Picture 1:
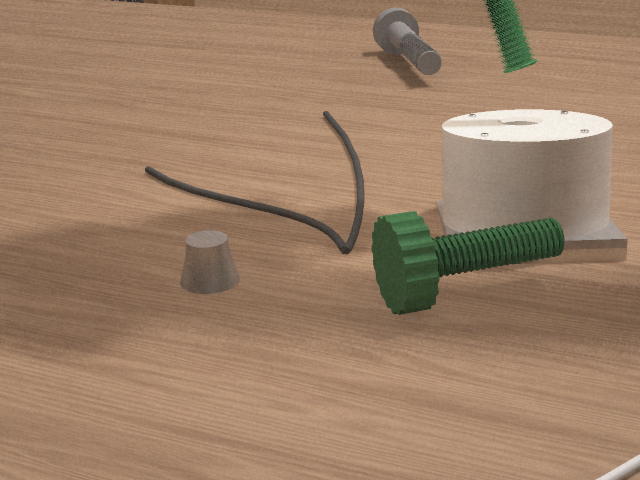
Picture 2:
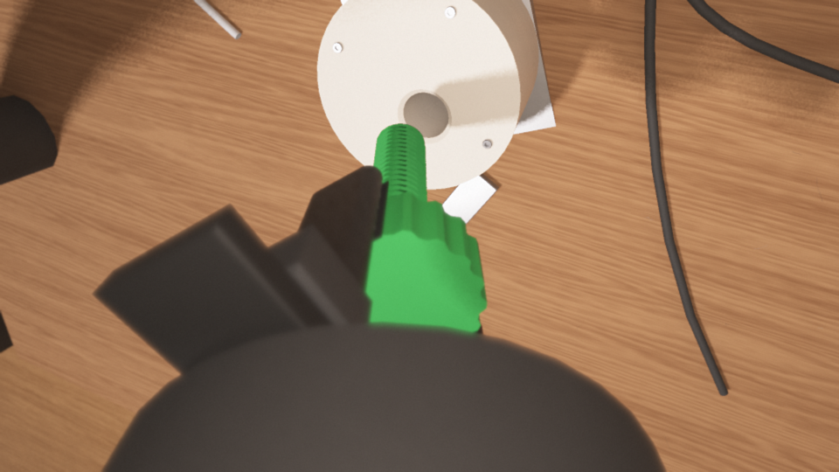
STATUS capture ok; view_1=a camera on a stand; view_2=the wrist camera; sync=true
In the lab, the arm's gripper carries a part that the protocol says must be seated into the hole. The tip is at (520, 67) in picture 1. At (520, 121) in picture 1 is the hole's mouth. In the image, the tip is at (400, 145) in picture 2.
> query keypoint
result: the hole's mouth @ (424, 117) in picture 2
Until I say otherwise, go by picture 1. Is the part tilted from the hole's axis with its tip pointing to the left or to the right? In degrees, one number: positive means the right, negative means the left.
18

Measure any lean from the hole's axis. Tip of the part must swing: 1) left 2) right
1

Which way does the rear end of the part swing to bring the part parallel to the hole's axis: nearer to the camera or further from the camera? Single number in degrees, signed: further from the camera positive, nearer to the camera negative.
-5

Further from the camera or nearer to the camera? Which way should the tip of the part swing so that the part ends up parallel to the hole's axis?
Further

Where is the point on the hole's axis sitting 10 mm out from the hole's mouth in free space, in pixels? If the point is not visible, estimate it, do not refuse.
(520, 103)

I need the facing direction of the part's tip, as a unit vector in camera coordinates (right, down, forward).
[0.33, 0.93, 0.13]

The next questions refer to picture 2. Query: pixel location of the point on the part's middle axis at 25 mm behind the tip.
(399, 178)

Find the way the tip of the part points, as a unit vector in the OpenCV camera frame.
[0.00, -0.60, 0.80]

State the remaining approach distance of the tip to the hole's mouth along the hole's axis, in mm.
29 mm

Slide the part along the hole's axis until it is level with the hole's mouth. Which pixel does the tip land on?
(424, 117)

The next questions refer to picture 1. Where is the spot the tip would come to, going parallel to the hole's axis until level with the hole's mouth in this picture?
(520, 121)

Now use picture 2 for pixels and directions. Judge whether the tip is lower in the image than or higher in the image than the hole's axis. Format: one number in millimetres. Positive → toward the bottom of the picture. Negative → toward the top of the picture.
0
